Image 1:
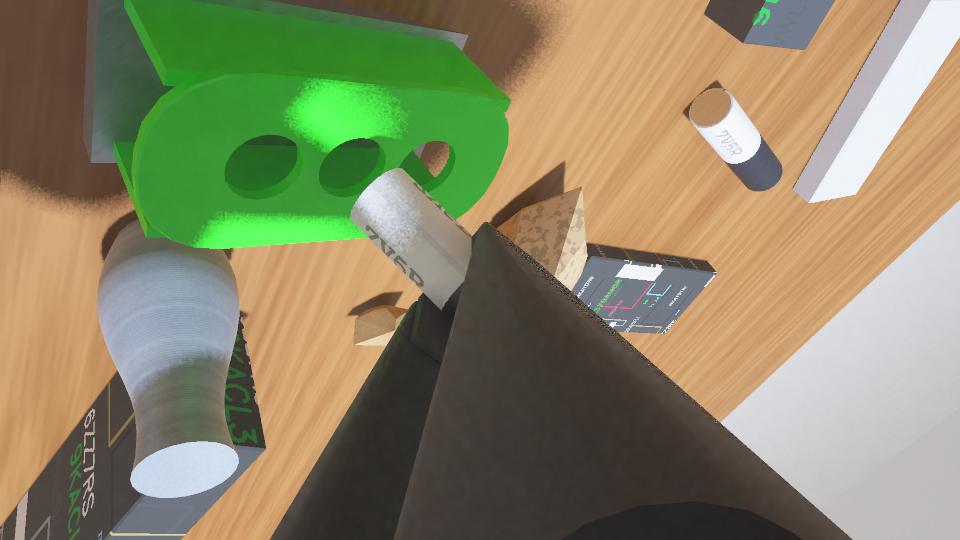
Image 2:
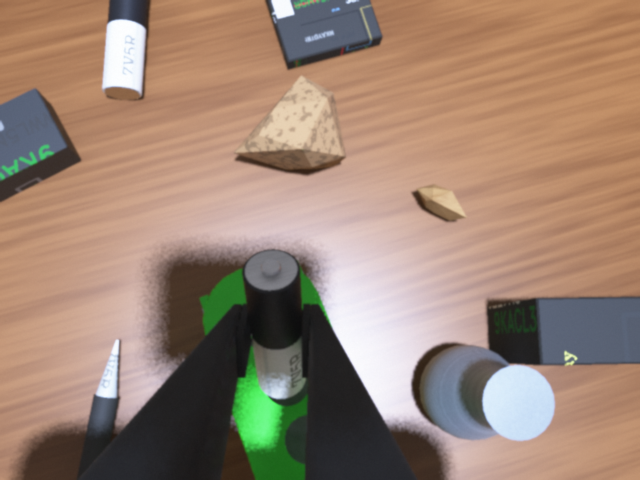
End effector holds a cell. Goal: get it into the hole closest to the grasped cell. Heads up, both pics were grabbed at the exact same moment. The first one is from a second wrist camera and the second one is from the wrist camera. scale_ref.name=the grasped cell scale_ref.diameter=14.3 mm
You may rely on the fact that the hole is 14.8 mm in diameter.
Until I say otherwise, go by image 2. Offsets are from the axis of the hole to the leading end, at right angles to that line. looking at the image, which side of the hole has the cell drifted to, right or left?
left

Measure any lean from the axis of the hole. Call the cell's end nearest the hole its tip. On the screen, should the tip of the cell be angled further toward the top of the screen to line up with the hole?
Yes

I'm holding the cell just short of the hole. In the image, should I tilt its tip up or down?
Up

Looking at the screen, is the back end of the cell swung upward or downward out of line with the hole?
upward
